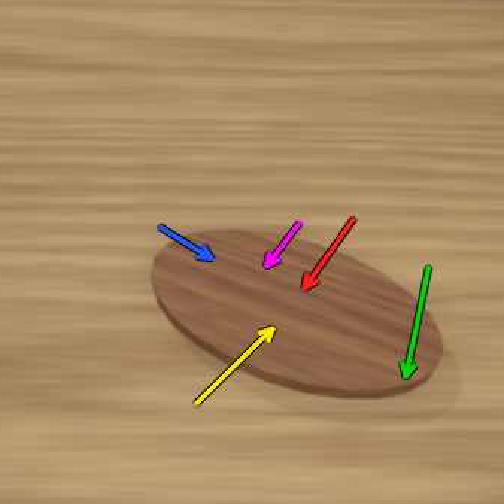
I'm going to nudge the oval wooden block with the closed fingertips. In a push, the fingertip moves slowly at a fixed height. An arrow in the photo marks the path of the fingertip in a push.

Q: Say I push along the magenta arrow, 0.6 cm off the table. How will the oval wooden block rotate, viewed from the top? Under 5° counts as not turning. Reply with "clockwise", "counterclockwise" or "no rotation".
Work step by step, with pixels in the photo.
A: The push goes from [298, 223] to [266, 266].
In the photo, it goes mostly down.
The center of mass is at [292, 310].
The push's line passes left of the center of mass.
Pushing down, left of the center of mass, turns it counterclockwise.
Answer: counterclockwise
